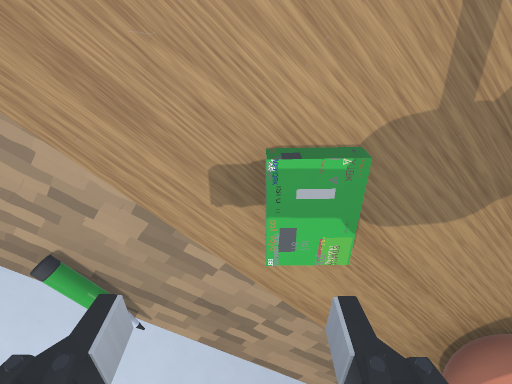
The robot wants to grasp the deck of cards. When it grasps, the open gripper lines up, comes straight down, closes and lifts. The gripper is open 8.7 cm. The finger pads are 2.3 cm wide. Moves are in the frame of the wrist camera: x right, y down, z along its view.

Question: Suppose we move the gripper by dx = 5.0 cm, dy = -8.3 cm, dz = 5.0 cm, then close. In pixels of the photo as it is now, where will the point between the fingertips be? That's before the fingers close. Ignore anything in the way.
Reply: (317, 142)

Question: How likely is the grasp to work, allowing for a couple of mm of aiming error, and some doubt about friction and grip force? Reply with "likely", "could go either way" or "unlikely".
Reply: likely

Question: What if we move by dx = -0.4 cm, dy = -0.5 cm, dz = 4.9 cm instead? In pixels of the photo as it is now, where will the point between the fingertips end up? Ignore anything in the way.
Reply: (230, 269)

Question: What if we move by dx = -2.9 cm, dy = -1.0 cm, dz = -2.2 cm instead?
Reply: (141, 310)
